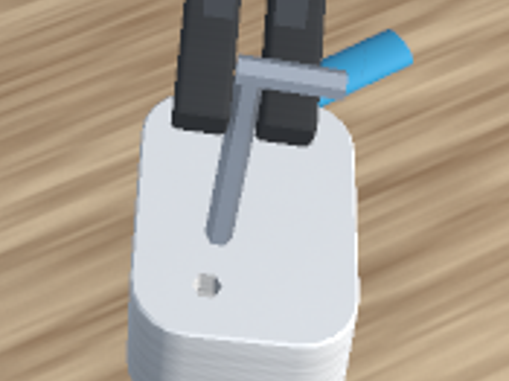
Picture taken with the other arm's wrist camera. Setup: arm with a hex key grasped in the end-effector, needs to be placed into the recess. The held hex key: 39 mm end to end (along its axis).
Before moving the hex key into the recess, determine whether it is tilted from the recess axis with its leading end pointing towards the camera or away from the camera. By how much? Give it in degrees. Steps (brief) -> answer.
If it were straight, the hex key would be seen about 34° from end-on
It's seen about 38° from end-on
Its rear end leans 38 - 34 = 4° away from the camera, so its leading end points towards the camera
Answer: Towards, 4°

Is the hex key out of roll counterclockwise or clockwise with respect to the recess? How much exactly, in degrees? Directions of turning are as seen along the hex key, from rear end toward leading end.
Can't tell exactly from this view: somewhere between 13° clockwise and 17° counterclockwise. I'd look again from closer, or from another side.

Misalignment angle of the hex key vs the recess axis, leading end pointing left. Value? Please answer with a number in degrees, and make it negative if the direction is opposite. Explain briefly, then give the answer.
Leading end at (218, 235)
30 mm back along its center line: (245, 102)
If it were straight, that would be at (230, 111)
The difference has a component of 14.4 px right
At about 7.27 px/mm, that's 14.4 / 7.27 = 2.0 mm
Its rear end leans asin(2.0 / 30) = 4° that way, so its leading end points left
Answer: 4

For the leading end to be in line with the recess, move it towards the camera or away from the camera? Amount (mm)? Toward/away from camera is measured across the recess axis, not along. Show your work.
Leading end at (218, 235), recess at (206, 285)
Gap along the axis ≈ 17.8 mm
Pushed straight in, it lands at (212, 301)
Its miss has a component of 15.0 px towards the camera
Scale that way ≈ 5.65 px/mm
Offset = 15.0 / 5.65 = 2.7 mm
Answer: Away, 2.7 mm
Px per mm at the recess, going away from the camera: 5.6
